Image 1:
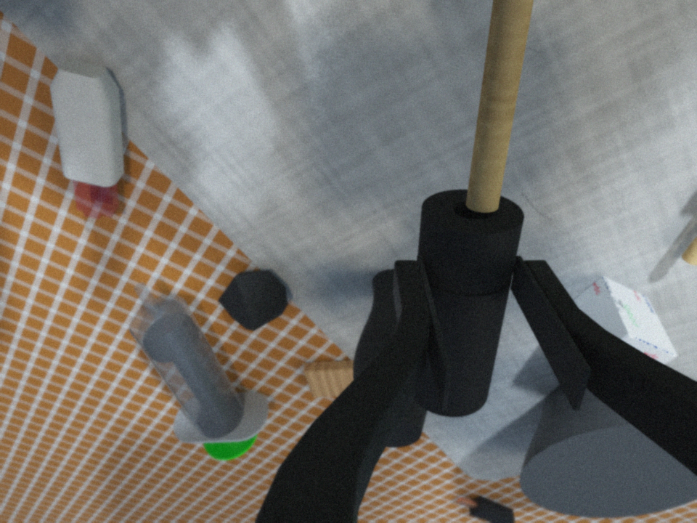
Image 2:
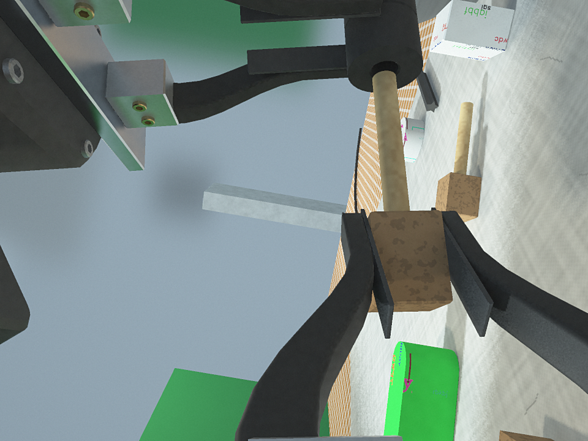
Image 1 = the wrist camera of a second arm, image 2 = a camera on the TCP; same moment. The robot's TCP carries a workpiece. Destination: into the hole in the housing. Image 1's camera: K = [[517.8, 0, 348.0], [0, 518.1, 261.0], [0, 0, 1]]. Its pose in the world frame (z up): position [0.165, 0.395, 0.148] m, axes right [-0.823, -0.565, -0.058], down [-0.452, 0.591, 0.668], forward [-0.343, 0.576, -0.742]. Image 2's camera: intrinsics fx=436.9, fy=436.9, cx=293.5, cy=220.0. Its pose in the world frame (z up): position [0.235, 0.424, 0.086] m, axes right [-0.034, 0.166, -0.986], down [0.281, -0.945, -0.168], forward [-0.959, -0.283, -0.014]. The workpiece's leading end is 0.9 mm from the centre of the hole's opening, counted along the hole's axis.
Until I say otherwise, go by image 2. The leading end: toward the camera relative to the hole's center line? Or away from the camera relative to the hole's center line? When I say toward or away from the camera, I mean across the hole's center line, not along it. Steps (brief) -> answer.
Image 2: leading end at (384, 78), hole at (384, 70)
Image 1: leading end at (481, 205), hole at (472, 209)
Let g be the gap along the axis, d the offset away from image 2's camera, and s the offset to the right in image 2
s ≈ -0.4 mm
In image 2 it looks 1.7 mm out along the axis: 0.81 g + 0.59 d = 1.7
In image 1 it looks 1.7 mm across the axis (right is positive): 0.87 d - 0.5 s = 1.7
Solving: g = 0.8 mm, d = 1.7 mm
=> Away
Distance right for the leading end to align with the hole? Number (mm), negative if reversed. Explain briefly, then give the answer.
Leading end at (384, 78), hole at (384, 70)
Gap along the axis ≈ 0.9 mm
Pushed straight in, it lands at (383, 75)
Its miss has a component of 1.5 px left
Scale that way ≈ 4.04 px/mm
Offset = 1.5 / 4.04 = 0.4 mm
=> +0.4
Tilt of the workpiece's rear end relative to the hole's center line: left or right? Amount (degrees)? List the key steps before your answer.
Leading end at (384, 78)
50 mm back along its center line: (402, 270)
If it were straight, that would be at (402, 270)
The difference has a component of 0.0 px left
At about 4.66 px/mm, that's 0.0 / 4.66 = 0.0 mm
Its rear end leans asin(0.0 / 50) = 0° that way
=> 0 degrees
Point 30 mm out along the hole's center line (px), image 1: (496, 37)
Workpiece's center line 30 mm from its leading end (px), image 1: (508, 31)
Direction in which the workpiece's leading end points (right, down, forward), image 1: [0.00, 0.85, 0.53]
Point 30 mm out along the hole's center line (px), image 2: (395, 180)
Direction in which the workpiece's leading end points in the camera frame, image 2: [-0.02, -0.95, 0.31]
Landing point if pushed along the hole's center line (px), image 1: (481, 209)
